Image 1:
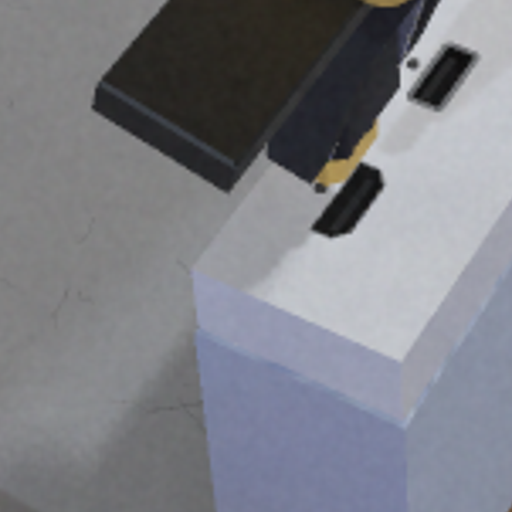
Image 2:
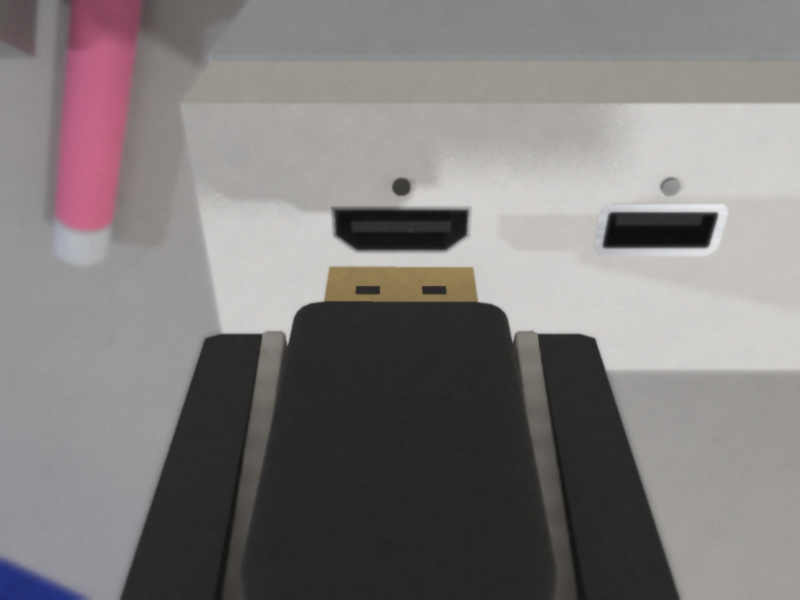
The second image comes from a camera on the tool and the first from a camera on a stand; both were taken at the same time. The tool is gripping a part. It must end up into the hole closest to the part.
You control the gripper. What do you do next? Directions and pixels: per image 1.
It's lined up and straight, so guide it straight in.
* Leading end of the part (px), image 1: (348, 153)
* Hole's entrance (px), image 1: (351, 202)
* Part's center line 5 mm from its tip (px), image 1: (347, 131)
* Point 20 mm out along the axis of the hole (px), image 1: (346, 112)
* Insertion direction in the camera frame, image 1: [0.06, 0.74, 0.67]
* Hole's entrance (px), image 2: (401, 230)
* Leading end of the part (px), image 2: (401, 284)
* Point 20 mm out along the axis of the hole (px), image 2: (401, 341)
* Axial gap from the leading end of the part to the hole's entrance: 11.0 mm
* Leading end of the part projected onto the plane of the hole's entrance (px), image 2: (401, 229)
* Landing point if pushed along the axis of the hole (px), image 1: (351, 202)
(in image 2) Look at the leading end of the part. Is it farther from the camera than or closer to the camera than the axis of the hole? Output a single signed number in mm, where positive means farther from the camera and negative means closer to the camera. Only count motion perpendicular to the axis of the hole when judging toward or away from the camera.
-0.1
